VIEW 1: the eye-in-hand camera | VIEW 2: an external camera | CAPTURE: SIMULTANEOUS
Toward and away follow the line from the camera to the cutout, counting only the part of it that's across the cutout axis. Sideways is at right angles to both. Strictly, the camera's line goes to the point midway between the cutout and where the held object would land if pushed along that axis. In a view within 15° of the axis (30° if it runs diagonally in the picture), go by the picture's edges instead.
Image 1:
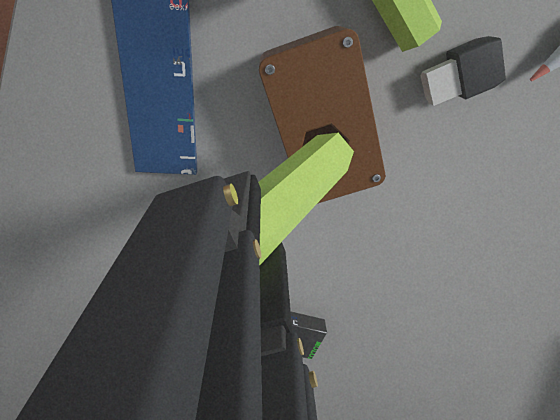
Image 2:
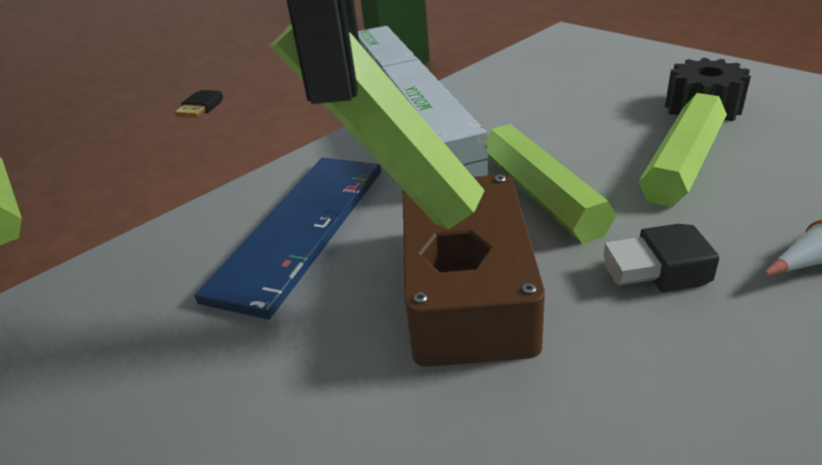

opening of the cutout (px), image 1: [323, 148]
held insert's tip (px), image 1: [332, 153]
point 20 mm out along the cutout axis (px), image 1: [329, 163]
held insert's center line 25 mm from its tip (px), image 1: [307, 175]
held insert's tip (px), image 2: [459, 207]
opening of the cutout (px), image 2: [455, 250]
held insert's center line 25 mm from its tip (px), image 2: [416, 159]
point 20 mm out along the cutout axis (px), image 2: [452, 206]
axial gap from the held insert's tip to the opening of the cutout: 17 mm
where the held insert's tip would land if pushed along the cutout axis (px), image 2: [461, 244]
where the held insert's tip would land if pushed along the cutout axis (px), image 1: [327, 141]
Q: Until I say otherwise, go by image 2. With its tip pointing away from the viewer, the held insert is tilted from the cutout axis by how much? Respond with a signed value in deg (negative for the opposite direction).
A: -3.7
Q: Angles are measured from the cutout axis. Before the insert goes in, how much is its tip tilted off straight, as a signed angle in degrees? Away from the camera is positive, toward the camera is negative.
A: -3.7°
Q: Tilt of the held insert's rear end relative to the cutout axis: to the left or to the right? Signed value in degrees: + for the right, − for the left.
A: -34.1
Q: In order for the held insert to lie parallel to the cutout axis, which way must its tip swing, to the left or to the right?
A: left
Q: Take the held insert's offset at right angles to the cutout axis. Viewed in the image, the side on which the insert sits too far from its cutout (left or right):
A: Right
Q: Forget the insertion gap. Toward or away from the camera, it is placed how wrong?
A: Too far away from the camera
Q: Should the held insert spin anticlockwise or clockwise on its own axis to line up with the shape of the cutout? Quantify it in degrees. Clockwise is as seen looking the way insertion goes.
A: 0.0°
